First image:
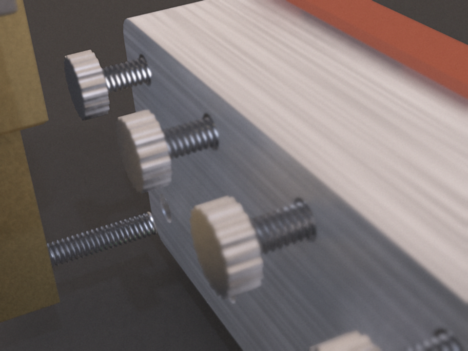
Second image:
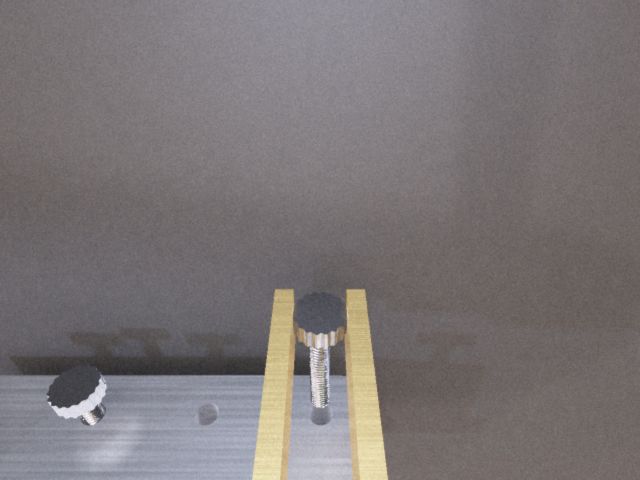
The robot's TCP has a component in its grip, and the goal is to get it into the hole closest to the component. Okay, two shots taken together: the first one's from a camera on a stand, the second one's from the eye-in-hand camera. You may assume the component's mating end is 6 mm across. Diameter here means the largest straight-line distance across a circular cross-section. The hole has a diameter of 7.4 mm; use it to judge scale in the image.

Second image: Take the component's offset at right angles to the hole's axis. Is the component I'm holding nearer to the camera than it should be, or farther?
It's farther than it should be.

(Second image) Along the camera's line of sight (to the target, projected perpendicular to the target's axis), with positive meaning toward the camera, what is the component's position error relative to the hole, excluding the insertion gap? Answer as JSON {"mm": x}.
{"mm": -2.6}
